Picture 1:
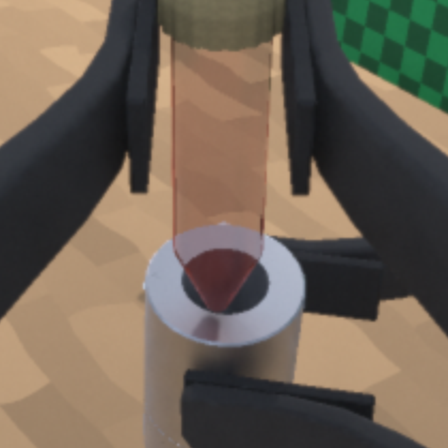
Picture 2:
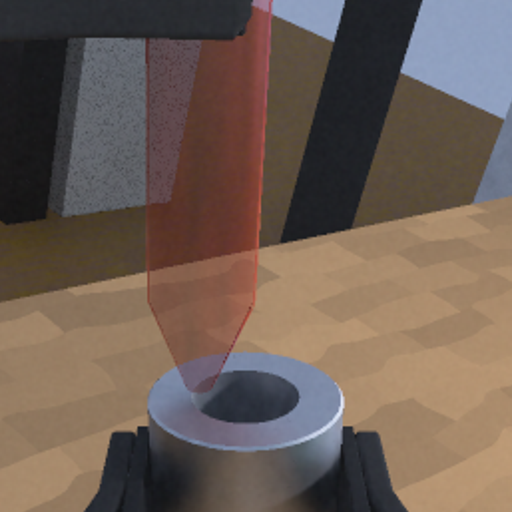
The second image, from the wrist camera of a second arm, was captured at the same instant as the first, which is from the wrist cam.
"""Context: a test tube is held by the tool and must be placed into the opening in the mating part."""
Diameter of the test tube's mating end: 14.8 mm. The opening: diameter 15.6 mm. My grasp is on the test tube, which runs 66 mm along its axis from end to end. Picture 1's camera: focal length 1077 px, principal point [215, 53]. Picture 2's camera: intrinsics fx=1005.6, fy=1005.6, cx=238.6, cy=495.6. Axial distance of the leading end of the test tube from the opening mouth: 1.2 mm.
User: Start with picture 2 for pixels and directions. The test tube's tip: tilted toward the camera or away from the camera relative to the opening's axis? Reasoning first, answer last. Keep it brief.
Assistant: Tip at [199, 387]
30 mm back along its center line: [204, 176]
If it were straight, that would be at [193, 178]
The difference has a component of 3.1 px away from the camera
At about 2.48 px/mm, that's 3.1 / 2.48 = 1.2 mm
Its back end leans asin(1.2 / 30) = 2° that way, so its tip points toward the camera
=> Toward
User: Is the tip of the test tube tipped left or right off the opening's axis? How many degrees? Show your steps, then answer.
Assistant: Tip at [199, 387]
30 mm back along its center line: [204, 176]
If it were straight, that would be at [193, 178]
The difference has a component of 10.7 px right
At about 7.86 px/mm, that's 10.7 / 7.86 = 1.4 mm
Its back end leans asin(1.4 / 30) = 3° that way, so its tip points left
=> Left, 3 deg
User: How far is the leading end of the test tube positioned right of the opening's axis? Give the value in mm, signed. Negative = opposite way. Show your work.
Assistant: Tip at [199, 387], opening at [245, 395]
Gap along the axis ≈ 1.2 mm
Pushed straight in, it lands at [199, 394]
Its miss has a component of 46.2 px left
Scale that way ≈ 6.92 px/mm
Offset = 46.2 / 6.92 = 6.7 mm
=> -6.7
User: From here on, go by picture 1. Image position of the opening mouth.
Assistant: [225, 280]
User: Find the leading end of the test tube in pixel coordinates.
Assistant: [217, 303]
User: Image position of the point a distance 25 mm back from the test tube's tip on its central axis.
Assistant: [219, 189]
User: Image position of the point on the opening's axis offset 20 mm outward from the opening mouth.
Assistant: [231, 196]
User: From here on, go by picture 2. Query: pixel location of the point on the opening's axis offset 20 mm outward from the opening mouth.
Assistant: [246, 264]
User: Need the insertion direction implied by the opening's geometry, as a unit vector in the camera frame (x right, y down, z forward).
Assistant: [0.00, 0.82, 0.58]
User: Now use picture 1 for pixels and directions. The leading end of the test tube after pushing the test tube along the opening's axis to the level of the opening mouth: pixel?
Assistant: [216, 308]
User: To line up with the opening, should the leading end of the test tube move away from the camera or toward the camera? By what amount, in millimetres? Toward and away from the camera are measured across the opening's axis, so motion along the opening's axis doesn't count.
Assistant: Away, 6.6 mm
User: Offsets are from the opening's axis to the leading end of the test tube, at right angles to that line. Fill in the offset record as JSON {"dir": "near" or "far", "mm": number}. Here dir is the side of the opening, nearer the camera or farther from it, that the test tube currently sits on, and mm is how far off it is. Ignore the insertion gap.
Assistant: {"dir": "near", "mm": 6.6}
